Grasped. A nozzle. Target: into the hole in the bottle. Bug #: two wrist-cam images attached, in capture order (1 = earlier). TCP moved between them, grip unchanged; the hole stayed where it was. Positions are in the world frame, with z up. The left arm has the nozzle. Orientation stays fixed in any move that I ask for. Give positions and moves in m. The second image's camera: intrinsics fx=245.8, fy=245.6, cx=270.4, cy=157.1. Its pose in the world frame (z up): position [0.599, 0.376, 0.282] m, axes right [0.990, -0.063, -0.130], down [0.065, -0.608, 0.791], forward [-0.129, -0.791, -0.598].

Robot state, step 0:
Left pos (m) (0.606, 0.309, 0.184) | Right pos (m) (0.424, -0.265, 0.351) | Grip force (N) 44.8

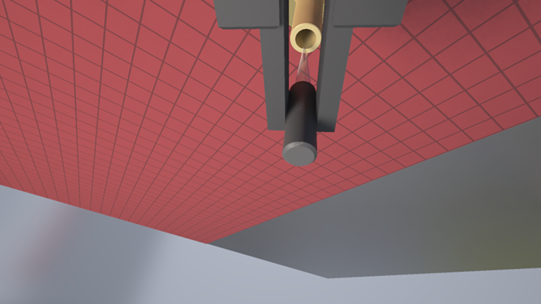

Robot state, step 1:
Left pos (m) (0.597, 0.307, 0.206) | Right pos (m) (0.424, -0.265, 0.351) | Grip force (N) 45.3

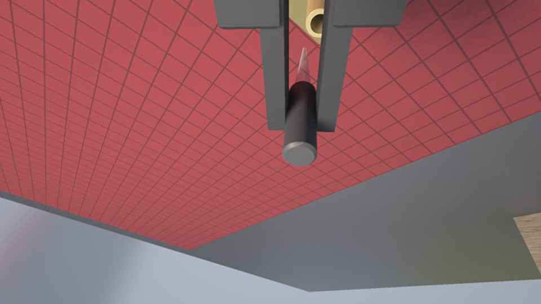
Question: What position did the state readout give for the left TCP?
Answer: (0.597, 0.307, 0.206)
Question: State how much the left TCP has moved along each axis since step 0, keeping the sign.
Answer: (-0.009, -0.002, 0.022)
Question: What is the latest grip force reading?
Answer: 45.3 N
